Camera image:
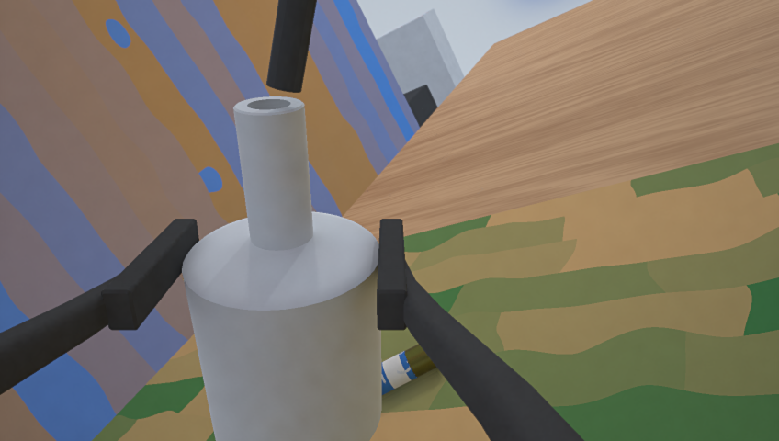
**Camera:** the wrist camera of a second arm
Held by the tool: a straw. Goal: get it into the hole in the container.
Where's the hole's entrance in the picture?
x=269, y=104

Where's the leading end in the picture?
x=283, y=87

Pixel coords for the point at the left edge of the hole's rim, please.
x=247, y=105

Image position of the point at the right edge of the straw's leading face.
x=301, y=91

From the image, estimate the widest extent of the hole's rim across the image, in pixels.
44

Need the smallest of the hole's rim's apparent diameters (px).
10

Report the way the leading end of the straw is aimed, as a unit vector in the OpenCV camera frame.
[-0.23, 0.90, 0.37]

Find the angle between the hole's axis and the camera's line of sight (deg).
76

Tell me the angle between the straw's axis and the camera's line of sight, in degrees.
80

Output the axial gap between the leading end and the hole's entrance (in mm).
4

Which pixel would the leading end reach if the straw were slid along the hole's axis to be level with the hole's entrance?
x=285, y=106

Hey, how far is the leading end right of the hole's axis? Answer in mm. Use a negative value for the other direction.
3

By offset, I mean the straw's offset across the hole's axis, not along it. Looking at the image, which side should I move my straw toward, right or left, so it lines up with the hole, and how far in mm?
Left, 3 mm

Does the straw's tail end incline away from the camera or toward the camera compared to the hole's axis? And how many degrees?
1° away

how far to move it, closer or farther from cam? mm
farther, 2 mm

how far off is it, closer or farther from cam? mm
closer, 2 mm
